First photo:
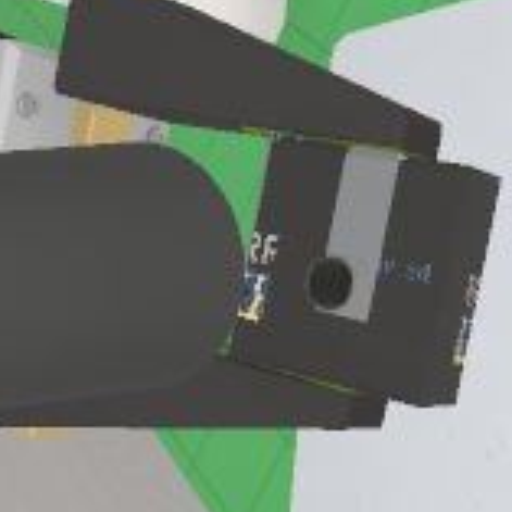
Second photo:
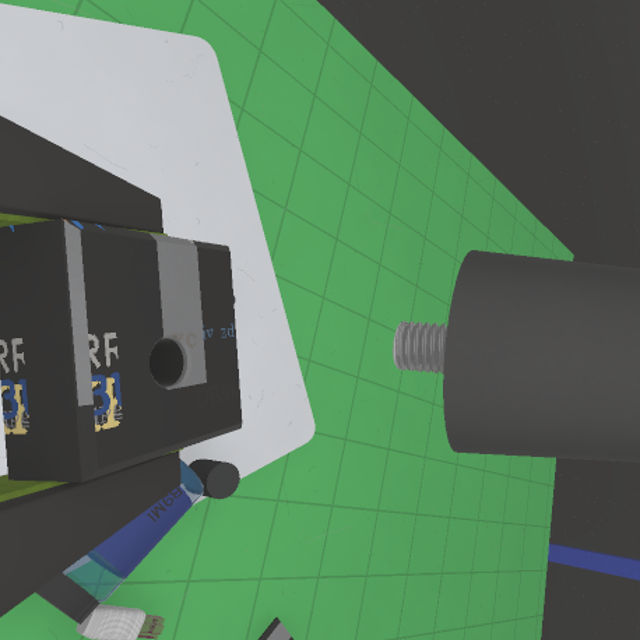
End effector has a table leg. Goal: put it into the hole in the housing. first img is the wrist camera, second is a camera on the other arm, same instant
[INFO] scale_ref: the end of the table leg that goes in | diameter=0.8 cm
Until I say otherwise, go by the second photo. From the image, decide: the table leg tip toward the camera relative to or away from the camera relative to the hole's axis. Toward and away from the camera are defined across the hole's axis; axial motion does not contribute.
away
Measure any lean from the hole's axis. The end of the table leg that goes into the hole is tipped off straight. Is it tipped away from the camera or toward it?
toward
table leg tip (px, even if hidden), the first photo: [188, 260]
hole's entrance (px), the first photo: [327, 282]
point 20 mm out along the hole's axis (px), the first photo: [263, 275]
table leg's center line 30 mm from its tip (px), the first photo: [36, 276]
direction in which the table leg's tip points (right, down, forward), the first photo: [0.45, -0.07, 0.89]
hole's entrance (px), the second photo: [171, 362]
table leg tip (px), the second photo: [400, 345]
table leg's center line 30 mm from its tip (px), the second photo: [596, 361]
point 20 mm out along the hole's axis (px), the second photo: [270, 358]
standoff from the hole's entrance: 42 mm
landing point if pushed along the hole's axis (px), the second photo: [179, 355]
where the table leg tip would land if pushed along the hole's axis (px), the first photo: [338, 278]
